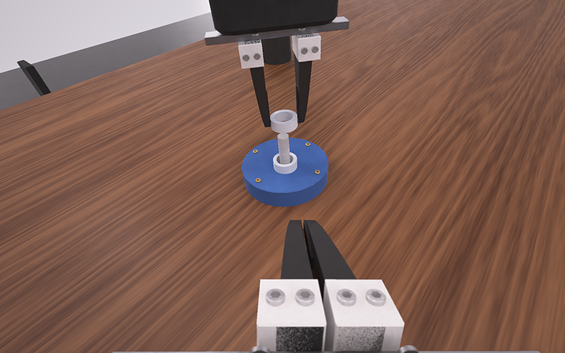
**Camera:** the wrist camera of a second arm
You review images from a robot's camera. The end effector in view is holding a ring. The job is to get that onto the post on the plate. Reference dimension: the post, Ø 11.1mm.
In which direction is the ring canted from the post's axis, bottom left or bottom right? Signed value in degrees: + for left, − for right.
-1
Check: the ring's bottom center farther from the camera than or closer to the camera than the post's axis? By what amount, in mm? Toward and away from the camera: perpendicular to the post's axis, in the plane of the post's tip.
1.5 mm closer
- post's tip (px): (282, 135)
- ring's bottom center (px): (284, 125)
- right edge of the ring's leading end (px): (297, 124)
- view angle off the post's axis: 57°
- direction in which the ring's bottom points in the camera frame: [0.08, 0.73, 0.68]
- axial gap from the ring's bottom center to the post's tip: 12.1 mm
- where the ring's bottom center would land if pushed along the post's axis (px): (285, 136)
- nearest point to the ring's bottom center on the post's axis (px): (282, 125)
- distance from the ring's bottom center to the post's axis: 2.6 mm
